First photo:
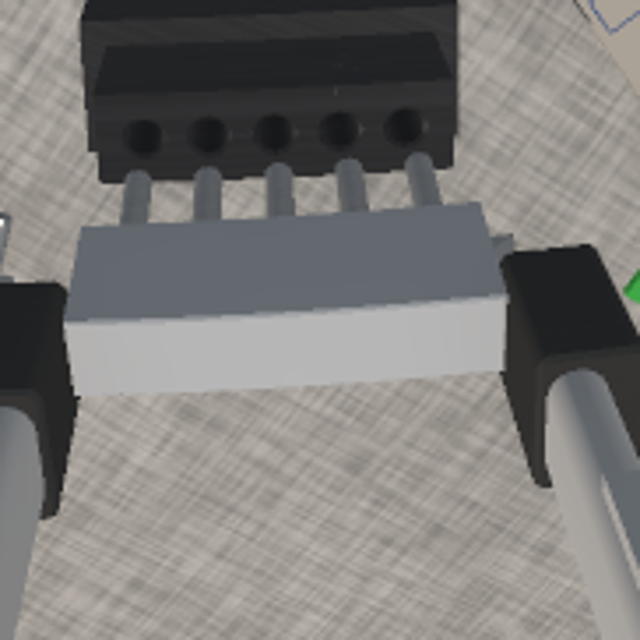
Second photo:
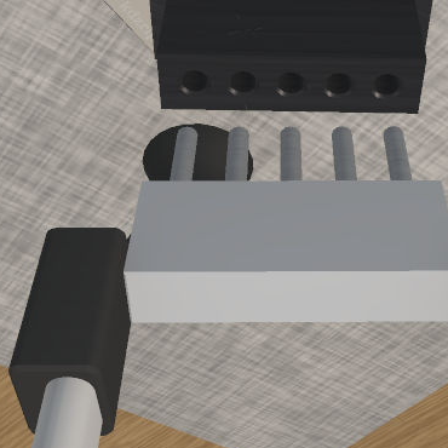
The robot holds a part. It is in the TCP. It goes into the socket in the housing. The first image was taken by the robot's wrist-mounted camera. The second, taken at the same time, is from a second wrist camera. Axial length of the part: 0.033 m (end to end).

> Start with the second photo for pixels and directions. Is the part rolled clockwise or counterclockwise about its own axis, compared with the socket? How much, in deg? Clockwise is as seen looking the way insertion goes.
Counterclockwise, 1 deg
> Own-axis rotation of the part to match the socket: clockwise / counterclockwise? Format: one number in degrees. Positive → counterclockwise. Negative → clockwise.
-1
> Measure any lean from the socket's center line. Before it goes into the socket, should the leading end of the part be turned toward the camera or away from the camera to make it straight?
toward
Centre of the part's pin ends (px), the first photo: (278, 174)
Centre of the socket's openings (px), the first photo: (275, 134)
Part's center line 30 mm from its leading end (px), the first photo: (286, 331)
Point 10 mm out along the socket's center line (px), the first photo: (277, 167)
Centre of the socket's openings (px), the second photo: (290, 84)
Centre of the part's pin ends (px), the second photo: (290, 134)
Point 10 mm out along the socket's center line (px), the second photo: (291, 125)
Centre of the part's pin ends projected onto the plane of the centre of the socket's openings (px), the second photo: (290, 84)
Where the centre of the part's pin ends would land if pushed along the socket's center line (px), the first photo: (276, 133)
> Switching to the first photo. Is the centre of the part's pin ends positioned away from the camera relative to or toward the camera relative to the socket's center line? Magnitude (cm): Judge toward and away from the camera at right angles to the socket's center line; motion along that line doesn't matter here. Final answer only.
Toward, 0.01 cm
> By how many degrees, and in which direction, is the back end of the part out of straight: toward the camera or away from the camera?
6°, away from the camera
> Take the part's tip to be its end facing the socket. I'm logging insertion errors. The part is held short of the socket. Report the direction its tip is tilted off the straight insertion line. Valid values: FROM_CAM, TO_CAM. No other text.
TO_CAM
